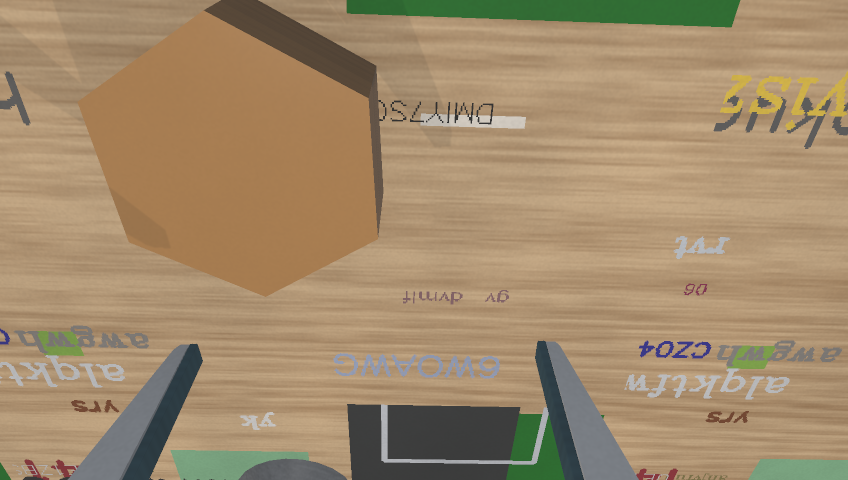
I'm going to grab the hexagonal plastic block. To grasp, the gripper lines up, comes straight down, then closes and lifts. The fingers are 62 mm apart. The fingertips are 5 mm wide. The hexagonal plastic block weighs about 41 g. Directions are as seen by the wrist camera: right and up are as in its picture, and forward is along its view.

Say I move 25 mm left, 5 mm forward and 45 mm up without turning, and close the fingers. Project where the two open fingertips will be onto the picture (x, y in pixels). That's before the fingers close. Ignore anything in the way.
(82, 116) and (402, 114)

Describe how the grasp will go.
It's held firmly, and lifts cleanly.

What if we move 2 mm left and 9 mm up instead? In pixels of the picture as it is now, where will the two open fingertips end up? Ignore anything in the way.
(192, 300) and (527, 298)

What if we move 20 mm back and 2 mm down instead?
(146, 391) and (562, 387)

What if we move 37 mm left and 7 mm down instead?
(0, 389) and (335, 386)

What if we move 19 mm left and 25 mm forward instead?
(163, 329) and (430, 326)
